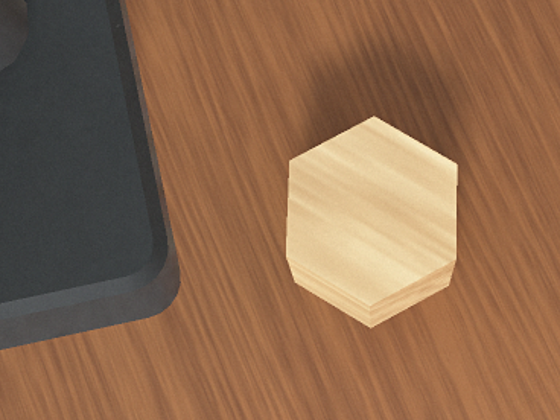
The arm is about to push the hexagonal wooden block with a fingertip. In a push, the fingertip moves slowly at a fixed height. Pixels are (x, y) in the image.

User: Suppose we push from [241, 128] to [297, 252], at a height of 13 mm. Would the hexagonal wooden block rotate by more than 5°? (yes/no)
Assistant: yes
